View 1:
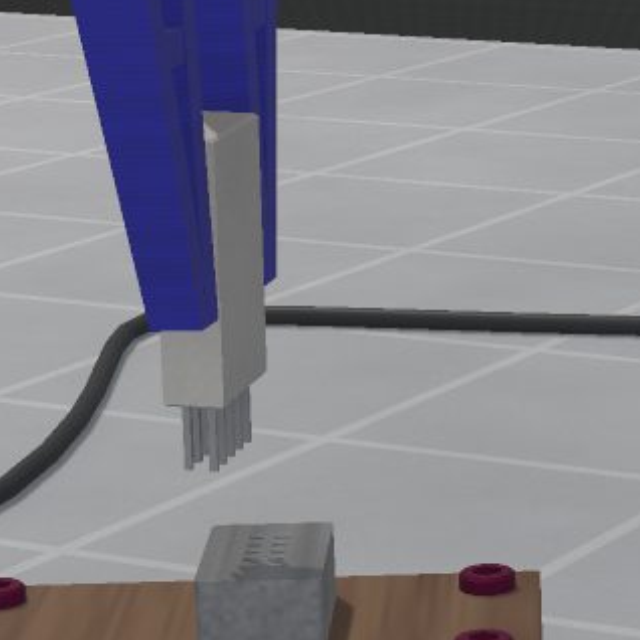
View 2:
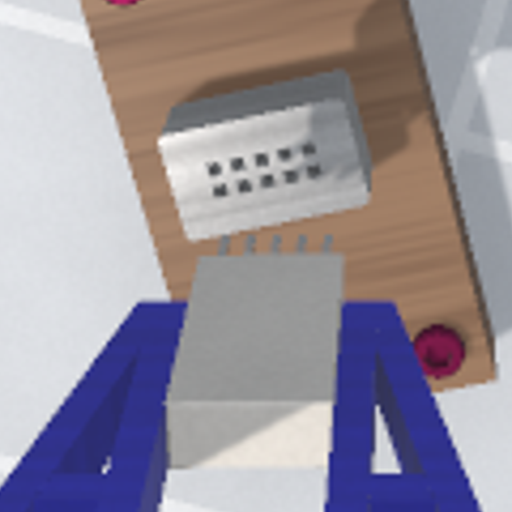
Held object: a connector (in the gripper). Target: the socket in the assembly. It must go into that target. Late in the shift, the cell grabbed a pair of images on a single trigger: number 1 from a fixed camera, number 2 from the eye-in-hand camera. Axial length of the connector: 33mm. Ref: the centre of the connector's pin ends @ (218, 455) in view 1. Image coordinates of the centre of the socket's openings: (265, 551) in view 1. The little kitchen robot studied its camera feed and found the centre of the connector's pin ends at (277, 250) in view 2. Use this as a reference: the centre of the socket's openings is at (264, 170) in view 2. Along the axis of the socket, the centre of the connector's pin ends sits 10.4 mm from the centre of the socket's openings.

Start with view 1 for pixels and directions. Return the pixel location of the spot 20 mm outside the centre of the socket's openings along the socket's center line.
(255, 357)
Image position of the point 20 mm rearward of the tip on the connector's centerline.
(211, 258)
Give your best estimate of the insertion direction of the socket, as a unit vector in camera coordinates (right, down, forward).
[0.01, 0.96, 0.27]
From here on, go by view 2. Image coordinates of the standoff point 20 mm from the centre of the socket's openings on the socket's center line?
(243, 265)
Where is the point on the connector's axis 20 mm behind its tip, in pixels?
(262, 353)
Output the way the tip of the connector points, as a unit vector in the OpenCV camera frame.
[0.00, -0.24, 0.97]
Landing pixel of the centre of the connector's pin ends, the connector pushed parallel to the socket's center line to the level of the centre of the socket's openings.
(286, 201)
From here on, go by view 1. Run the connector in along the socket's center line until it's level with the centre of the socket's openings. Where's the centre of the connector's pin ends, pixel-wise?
(224, 556)
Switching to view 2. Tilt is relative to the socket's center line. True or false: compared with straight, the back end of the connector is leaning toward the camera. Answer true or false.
true
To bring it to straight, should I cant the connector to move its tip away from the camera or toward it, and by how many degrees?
Tip toward the camera, 2°
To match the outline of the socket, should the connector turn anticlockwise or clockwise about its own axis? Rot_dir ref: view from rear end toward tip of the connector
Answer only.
Anticlockwise
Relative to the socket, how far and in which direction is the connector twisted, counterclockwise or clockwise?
It's twisted 13° clockwise.
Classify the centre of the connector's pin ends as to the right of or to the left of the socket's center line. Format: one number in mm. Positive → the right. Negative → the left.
+2.9
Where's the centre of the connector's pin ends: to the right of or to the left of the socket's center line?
Right
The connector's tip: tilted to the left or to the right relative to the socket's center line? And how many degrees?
Left, 1°
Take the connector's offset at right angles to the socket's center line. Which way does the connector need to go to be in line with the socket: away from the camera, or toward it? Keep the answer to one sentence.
It needs to go toward the camera.
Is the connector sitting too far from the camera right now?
Yes
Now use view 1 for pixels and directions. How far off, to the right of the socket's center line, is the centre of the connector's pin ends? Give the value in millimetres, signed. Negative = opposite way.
-4.1
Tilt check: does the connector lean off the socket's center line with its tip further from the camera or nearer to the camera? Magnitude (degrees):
Further, 2°
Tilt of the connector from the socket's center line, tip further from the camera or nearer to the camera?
Further
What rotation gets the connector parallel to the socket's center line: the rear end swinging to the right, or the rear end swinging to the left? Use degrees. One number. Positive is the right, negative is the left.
-1
